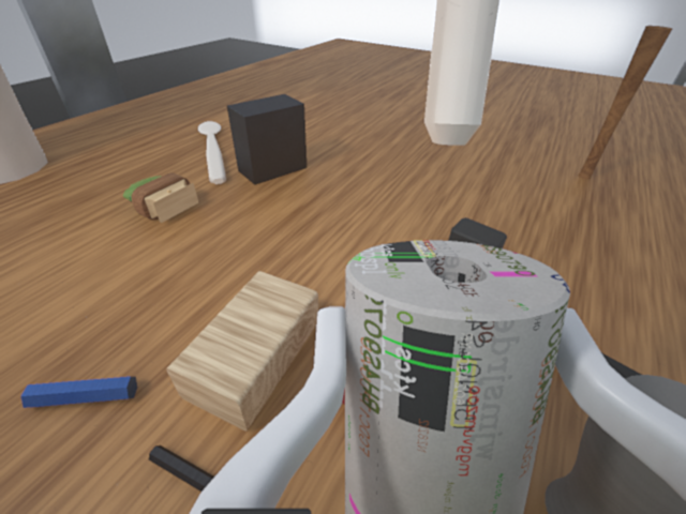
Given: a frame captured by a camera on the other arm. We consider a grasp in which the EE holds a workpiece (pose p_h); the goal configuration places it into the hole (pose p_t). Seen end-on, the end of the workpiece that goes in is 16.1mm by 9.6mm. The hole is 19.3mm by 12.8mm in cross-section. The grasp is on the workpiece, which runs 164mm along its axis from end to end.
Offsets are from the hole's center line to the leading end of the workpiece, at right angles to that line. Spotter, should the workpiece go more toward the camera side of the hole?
No
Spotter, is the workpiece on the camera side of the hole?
Yes
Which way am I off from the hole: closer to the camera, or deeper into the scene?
Closer to the camera.
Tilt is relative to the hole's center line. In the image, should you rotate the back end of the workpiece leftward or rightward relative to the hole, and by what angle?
Leftward, 2°
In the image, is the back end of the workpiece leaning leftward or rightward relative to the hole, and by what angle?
Rightward, 2°
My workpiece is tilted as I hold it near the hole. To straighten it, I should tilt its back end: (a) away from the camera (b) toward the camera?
a
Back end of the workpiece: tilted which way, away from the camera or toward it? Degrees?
Toward the camera, 3°
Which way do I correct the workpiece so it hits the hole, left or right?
right
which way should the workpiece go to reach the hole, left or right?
right
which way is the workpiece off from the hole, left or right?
left
